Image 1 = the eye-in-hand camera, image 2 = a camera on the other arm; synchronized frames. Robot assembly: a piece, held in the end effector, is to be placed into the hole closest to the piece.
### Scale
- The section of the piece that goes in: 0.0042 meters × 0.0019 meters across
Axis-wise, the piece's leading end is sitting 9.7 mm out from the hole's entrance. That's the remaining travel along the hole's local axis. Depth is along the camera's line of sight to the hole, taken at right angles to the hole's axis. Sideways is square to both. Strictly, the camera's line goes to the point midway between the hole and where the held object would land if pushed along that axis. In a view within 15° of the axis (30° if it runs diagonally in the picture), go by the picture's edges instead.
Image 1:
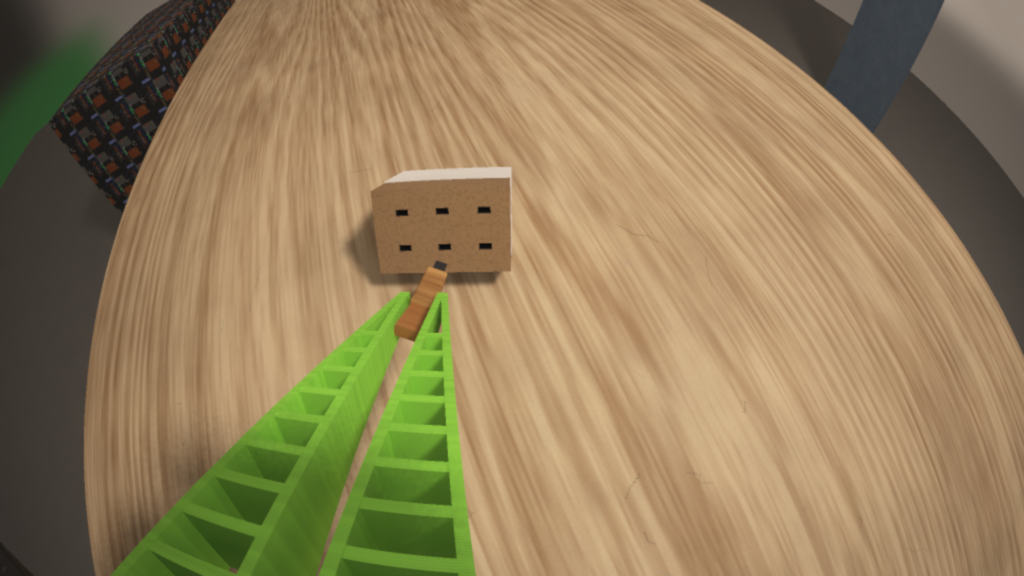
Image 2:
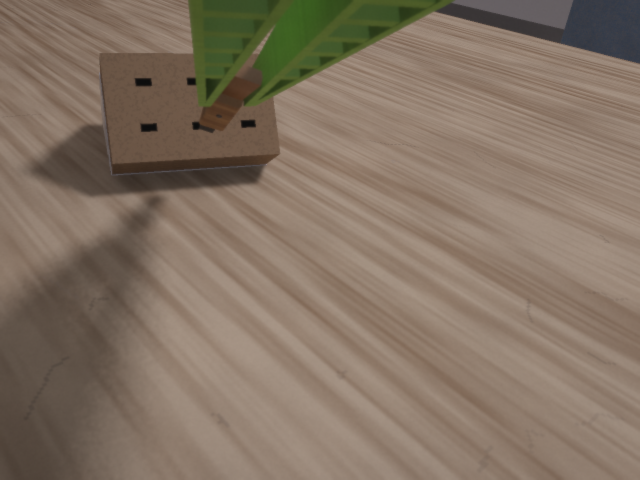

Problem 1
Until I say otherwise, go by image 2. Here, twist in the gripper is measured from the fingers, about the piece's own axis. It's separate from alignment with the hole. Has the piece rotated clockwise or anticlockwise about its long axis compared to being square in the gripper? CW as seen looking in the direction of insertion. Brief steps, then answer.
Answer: Across its leading end, its midline runs from [199, 126] to [213, 130]
Square in the fingers, that would run from [199, 128] to [213, 128]
So it's rolled about 20° clockwise
Final answer: Clockwise
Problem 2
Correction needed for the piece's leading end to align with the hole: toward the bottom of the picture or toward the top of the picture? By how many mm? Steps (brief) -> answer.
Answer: Leading end at [206, 128], hole at [200, 125]
Gap along the axis ≈ 9.7 mm
Pushed straight in, it lands at [201, 136]
Its miss has a component of 10.3 px toward the bottom of the picture
Scale that way ≈ 3.12 px/mm
Offset = 10.3 / 3.12 = 3.3 mm
Final answer: 3.3 mm up
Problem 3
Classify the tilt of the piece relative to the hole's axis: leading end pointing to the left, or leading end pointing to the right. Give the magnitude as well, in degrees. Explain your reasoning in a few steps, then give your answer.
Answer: Leading end at [206, 128]
30 mm back along its center line: [225, 98]
If it were straight, that would be at [225, 98]
The difference has a component of 0.0 px to the left
At about 4.0 px/mm, that's 0.0 / 4.0 = 0.0 mm
Its back end leans asin(0.0 / 30) = 0° that way
Final answer: 0 degrees
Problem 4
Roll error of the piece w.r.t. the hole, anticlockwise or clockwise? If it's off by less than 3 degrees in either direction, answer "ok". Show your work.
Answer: Across its leading end, its midline runs from [199, 126] to [213, 130]
Matched to the hole, that would run from [199, 128] to [213, 128]
So it's rolled about 21° clockwise
Final answer: Clockwise
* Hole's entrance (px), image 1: [444, 247]
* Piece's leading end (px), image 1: [441, 264]
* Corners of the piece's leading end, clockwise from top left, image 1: [436, 260], [447, 263], [445, 268], [435, 264]
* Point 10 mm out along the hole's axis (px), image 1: [440, 255]
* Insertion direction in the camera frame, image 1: [0.00, -0.41, 0.91]
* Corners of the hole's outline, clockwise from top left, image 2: [192, 122], [206, 121], [207, 128], [193, 129]
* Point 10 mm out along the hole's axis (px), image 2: [205, 117]
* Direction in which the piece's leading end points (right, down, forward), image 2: [-0.35, 0.06, 0.93]
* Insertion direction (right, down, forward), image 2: [-0.35, 0.06, 0.93]
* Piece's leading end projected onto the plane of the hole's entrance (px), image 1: [445, 255]
